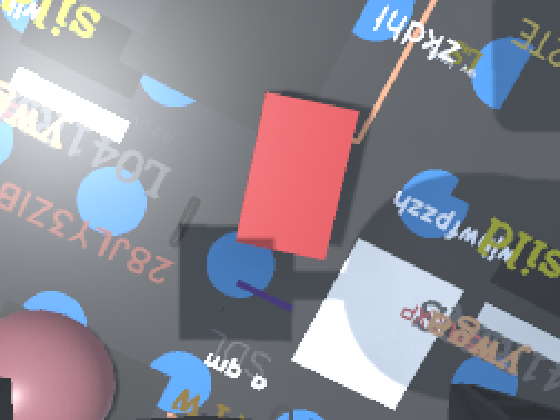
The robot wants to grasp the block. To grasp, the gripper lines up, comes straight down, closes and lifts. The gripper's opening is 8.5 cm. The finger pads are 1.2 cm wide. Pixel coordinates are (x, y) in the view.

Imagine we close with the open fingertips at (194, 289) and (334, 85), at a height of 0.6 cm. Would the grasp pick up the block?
Yes
